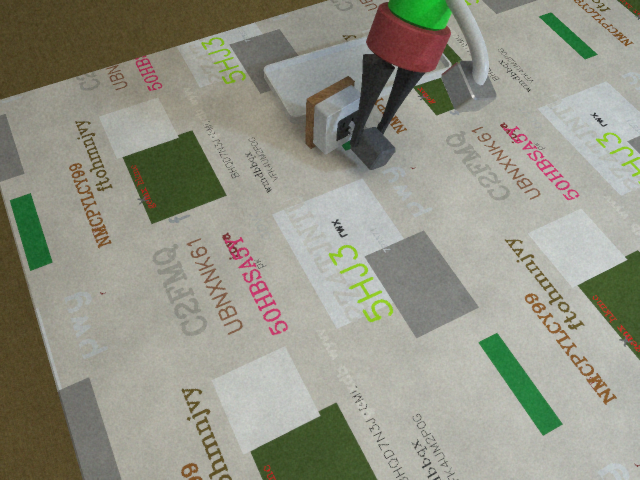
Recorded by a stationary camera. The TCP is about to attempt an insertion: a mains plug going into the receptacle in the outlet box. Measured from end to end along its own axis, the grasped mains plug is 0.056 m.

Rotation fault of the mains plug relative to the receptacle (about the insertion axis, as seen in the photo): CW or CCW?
CW

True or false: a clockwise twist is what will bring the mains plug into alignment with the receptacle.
False

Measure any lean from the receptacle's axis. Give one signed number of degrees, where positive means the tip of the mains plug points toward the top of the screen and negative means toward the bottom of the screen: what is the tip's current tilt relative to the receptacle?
4

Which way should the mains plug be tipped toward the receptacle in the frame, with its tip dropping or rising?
dropping

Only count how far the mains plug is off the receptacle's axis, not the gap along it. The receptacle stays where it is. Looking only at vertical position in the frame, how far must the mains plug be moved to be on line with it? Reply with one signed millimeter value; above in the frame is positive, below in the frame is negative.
-3.2 mm

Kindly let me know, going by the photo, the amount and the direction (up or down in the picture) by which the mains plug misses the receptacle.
Up, 3.2 mm

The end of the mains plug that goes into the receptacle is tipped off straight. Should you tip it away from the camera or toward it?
away
